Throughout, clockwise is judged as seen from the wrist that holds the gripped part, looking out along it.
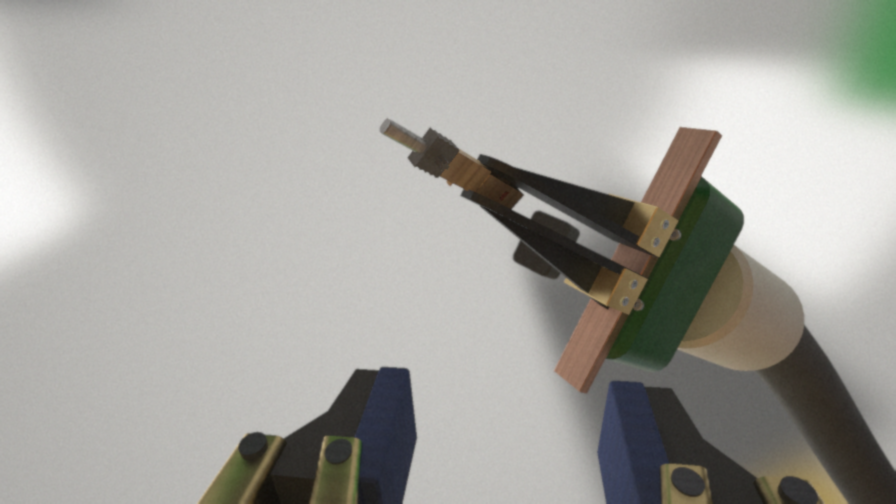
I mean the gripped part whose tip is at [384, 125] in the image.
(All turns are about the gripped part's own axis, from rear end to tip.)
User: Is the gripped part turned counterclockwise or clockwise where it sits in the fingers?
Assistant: counterclockwise
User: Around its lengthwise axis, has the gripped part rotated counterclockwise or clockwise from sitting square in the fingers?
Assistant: counterclockwise
